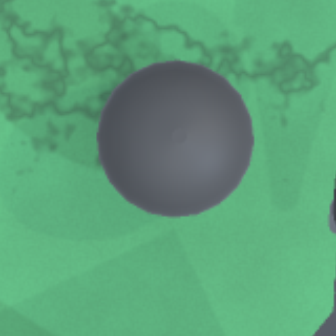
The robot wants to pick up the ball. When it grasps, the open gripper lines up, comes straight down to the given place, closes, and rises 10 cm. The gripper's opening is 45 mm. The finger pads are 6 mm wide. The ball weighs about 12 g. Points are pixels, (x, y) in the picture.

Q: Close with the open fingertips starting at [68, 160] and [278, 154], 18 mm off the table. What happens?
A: It's held firmly, and lifts cleanly.
